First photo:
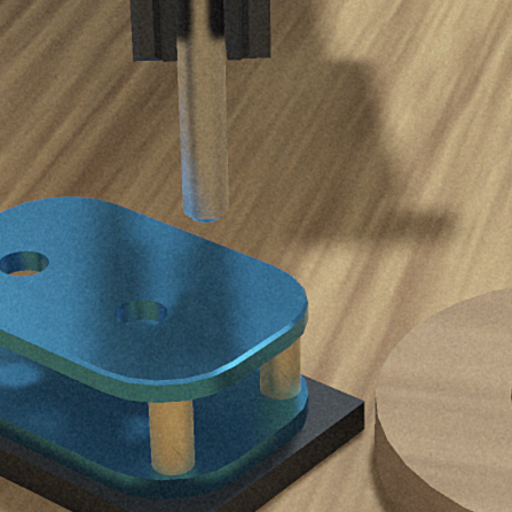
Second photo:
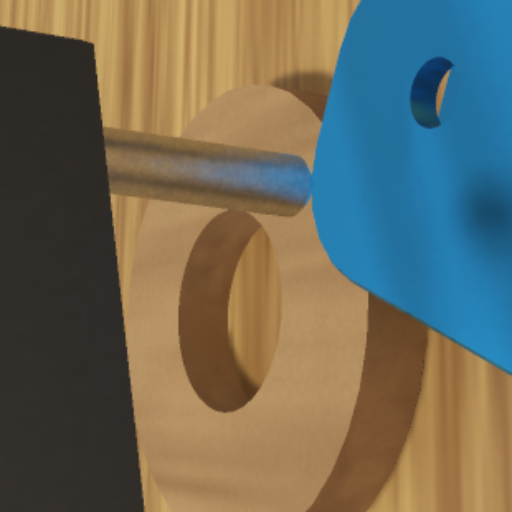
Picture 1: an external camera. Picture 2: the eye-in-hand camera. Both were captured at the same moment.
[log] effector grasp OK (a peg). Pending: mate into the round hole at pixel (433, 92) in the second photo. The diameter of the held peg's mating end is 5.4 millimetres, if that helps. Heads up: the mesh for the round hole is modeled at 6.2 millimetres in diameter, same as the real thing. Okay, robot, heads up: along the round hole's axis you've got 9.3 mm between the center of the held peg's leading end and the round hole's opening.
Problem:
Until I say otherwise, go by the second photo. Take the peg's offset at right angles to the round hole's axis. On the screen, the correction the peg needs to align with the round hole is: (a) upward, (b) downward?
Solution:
(a) upward
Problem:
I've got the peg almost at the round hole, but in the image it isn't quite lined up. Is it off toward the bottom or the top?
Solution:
bottom
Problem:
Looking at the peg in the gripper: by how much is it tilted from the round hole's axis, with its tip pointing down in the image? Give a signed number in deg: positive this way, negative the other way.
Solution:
0
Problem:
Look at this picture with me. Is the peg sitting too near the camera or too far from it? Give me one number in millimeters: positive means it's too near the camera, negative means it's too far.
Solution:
-3 mm
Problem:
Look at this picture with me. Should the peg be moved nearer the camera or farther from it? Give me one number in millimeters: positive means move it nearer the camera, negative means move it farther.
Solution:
+3 mm
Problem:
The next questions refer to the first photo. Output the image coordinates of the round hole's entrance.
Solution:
(141, 313)
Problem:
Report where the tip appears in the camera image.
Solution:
(206, 215)
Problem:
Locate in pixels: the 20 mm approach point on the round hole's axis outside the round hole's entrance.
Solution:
(132, 159)
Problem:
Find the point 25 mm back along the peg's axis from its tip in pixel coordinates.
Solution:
(199, 15)
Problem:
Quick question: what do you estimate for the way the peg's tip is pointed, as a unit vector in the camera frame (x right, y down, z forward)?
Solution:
[-0.03, 0.83, 0.55]
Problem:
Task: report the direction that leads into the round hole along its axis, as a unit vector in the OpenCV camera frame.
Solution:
[-0.03, 0.83, 0.55]
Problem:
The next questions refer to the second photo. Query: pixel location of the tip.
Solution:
(301, 187)
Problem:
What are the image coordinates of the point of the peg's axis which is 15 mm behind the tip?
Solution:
(144, 165)
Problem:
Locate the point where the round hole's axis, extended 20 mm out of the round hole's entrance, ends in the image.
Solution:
(228, 56)
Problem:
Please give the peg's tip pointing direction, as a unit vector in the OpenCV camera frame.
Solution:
[0.95, 0.13, 0.30]
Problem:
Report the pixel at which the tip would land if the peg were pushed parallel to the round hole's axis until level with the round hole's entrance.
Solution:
(392, 200)
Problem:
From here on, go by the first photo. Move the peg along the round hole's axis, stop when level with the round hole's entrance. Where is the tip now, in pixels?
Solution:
(208, 284)
